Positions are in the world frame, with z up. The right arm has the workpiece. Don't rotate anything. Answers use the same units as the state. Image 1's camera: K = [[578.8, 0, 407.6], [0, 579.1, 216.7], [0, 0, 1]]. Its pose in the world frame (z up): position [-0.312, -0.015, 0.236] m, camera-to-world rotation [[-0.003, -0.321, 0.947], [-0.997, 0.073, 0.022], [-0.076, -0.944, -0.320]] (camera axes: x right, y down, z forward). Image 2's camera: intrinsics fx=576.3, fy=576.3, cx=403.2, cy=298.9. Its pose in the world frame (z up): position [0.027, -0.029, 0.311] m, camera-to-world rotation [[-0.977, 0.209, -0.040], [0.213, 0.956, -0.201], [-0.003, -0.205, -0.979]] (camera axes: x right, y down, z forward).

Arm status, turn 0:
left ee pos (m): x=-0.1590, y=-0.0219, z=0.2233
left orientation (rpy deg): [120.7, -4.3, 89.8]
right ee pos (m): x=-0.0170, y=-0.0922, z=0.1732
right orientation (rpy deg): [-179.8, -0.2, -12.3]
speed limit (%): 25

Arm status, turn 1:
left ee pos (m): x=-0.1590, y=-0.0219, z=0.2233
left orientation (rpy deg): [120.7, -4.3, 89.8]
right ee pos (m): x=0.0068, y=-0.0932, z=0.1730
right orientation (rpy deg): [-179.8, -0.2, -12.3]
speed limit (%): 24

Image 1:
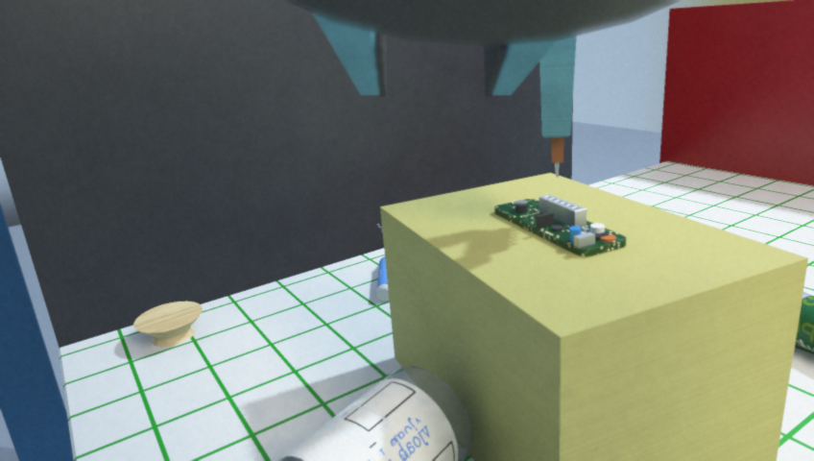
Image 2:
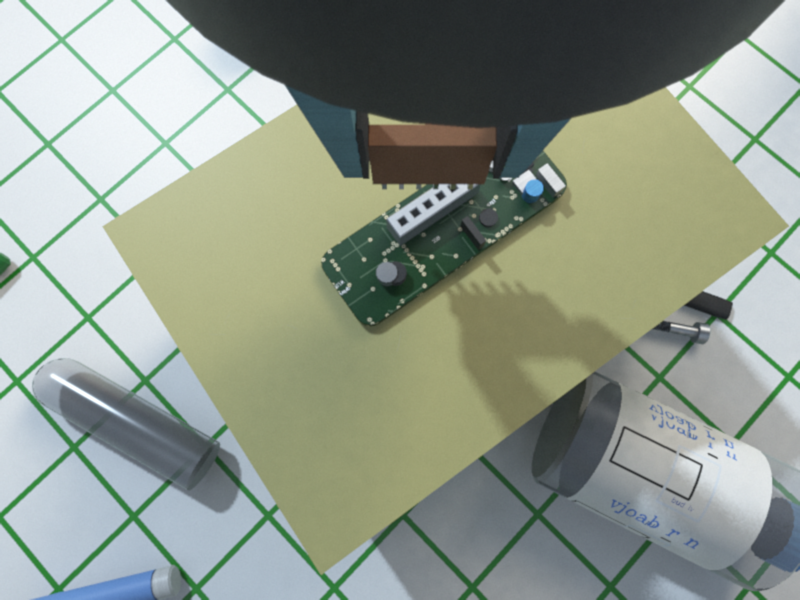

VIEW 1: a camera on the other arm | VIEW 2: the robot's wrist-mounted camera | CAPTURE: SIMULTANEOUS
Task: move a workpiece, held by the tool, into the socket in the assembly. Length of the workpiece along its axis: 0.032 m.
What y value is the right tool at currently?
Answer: -0.0932
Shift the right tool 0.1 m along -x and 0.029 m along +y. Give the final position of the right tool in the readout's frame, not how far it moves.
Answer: x=-0.0932, y=-0.0642, z=0.1730
